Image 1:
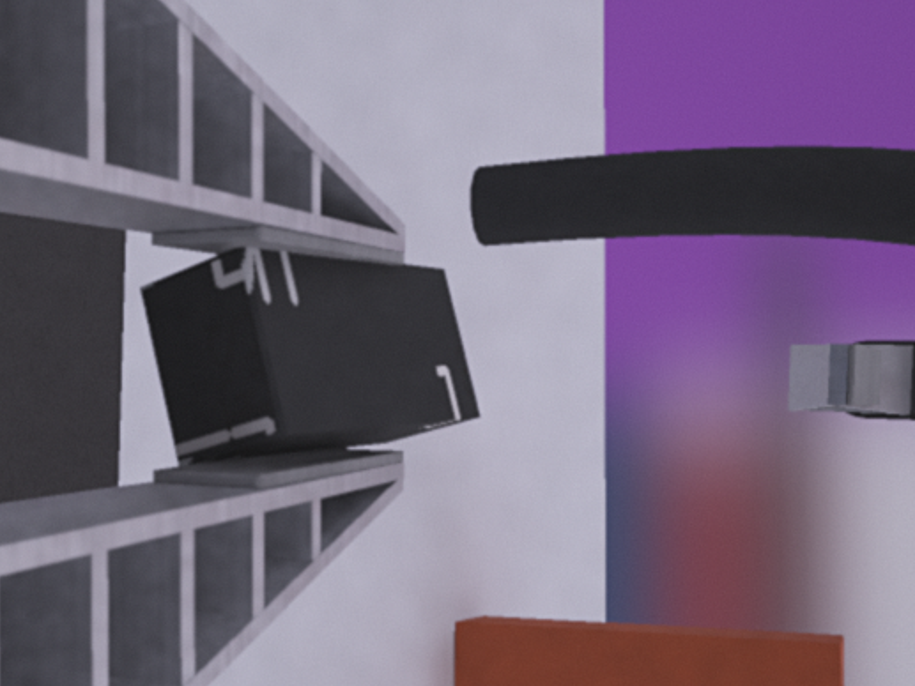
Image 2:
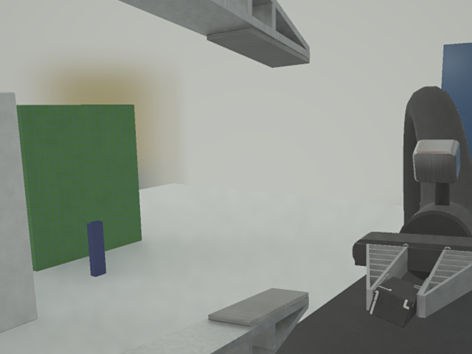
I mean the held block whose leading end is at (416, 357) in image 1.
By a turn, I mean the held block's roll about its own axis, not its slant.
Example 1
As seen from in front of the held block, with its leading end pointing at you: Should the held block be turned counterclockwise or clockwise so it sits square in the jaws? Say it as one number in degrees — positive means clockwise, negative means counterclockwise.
-16

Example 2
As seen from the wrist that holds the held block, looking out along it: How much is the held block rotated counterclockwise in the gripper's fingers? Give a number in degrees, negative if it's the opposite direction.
16

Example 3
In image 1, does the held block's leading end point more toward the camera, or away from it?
away

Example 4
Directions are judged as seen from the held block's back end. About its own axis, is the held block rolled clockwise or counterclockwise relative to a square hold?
counterclockwise

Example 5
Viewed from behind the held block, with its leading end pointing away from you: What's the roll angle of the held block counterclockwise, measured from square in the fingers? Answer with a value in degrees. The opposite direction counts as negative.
16
